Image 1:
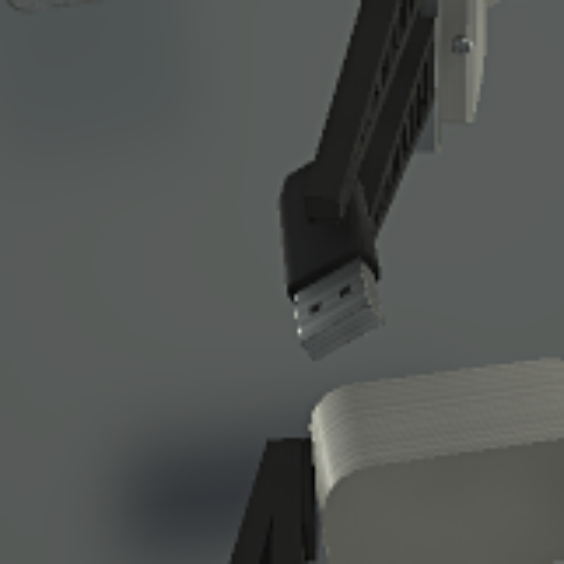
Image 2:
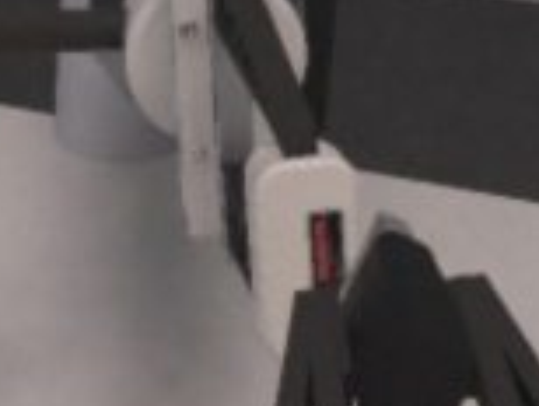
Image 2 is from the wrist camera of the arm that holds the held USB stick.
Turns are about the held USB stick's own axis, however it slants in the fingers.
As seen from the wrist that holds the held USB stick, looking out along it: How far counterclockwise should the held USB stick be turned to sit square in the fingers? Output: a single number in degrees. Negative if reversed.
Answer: +30

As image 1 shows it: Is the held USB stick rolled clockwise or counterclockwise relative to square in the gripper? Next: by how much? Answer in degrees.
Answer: Counterclockwise, 30°

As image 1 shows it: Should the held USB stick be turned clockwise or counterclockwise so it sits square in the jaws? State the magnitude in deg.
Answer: Clockwise, 30°

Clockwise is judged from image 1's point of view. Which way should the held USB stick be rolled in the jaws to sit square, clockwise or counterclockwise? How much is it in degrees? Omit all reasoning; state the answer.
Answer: Clockwise, 30°
